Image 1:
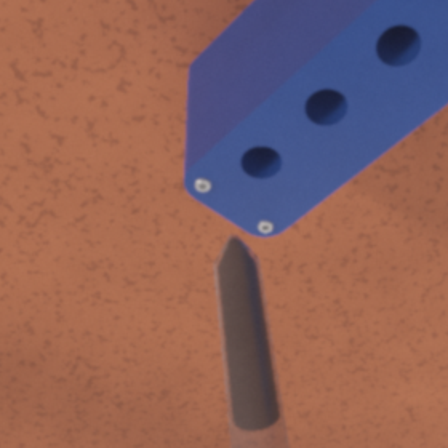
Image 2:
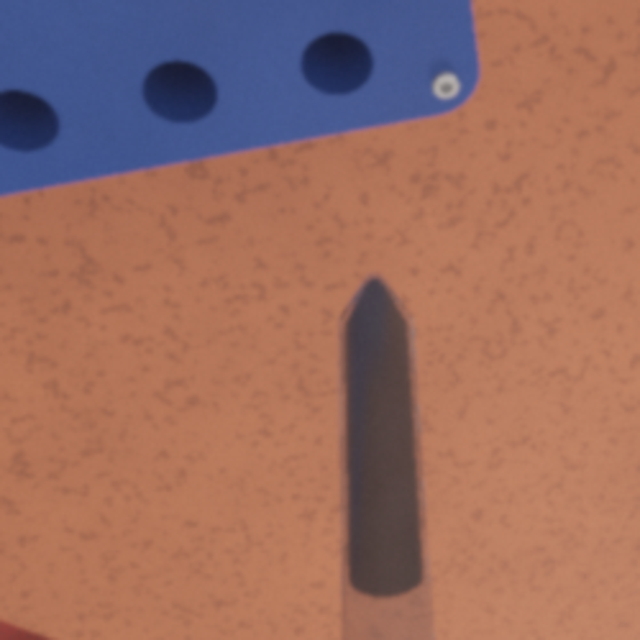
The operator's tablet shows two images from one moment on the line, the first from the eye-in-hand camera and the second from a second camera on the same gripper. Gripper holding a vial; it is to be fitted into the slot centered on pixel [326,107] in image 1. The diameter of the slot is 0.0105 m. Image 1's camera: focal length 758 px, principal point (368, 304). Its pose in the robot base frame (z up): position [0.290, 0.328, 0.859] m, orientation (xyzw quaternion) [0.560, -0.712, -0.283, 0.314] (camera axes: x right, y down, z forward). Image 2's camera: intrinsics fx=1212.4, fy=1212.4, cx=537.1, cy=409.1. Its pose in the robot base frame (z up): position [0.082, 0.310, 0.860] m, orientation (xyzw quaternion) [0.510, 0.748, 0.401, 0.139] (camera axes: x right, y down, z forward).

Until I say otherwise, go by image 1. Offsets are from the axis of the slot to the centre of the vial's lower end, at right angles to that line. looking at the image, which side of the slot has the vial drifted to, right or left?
left
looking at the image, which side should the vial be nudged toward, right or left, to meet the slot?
right
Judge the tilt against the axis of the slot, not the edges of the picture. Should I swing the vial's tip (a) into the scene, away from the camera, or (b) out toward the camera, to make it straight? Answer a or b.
b
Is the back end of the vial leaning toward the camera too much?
Yes
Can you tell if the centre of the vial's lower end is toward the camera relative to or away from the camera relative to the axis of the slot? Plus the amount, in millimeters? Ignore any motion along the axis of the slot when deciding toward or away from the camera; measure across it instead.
Away, 7.2 mm
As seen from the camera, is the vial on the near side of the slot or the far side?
far
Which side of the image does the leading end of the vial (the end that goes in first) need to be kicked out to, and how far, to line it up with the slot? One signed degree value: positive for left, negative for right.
-4°
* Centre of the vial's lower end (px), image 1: (233, 238)
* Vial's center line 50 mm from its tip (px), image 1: (258, 430)
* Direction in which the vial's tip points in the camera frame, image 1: [-0.20, -0.71, 0.67]
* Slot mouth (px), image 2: (180, 92)
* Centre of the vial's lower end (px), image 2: (374, 278)
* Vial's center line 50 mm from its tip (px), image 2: (386, 599)
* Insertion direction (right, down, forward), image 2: [-0.20, -0.74, 0.64]
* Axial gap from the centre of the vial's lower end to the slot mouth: 34.8 mm
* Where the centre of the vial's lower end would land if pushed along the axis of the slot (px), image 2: (348, 123)
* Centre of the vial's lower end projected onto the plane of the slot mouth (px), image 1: (231, 138)
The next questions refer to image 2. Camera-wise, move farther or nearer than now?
Nearer
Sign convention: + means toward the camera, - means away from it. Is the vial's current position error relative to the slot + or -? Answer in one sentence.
The error is -.
